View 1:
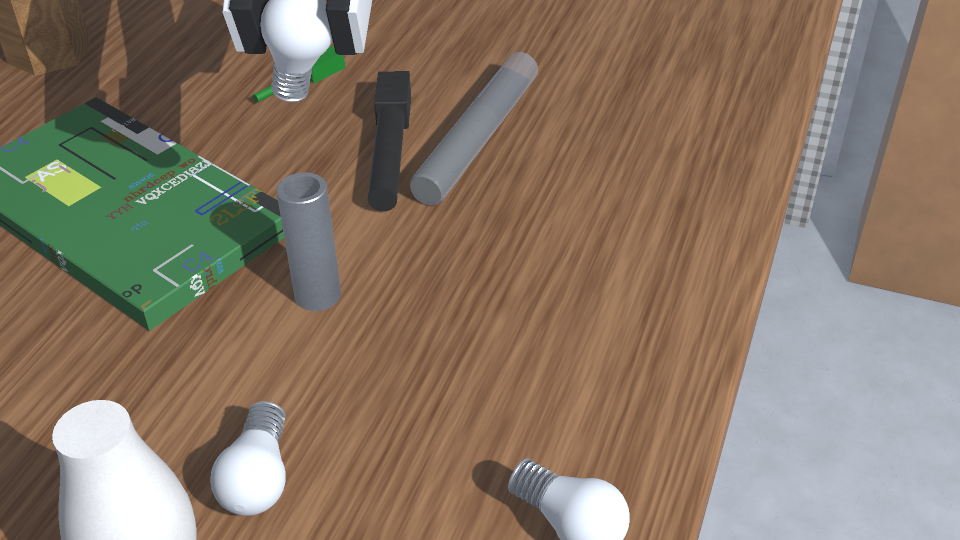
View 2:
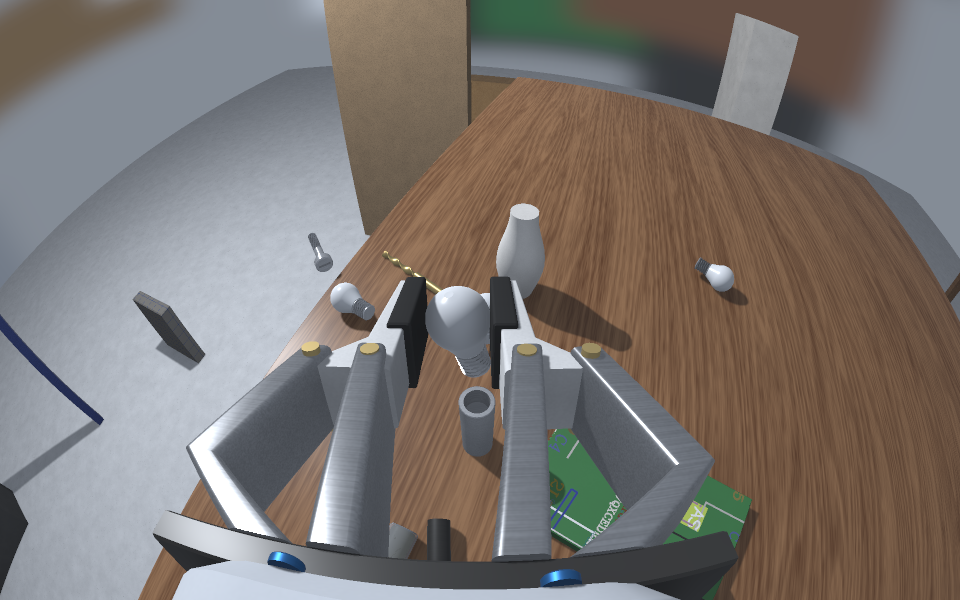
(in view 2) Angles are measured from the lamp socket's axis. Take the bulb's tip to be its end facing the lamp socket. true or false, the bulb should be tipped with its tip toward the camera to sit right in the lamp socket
false

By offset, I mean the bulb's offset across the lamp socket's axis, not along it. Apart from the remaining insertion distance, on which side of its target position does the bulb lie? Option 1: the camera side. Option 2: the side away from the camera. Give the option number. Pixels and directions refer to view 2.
1

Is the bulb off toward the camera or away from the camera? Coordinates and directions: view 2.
toward the camera

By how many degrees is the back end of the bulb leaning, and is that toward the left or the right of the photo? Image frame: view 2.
14°, toward the left.

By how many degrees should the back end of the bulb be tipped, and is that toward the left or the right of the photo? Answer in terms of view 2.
14°, toward the right.

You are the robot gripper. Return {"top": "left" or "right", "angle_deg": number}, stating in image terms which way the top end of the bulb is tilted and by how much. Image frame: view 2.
{"top": "left", "angle_deg": 14}
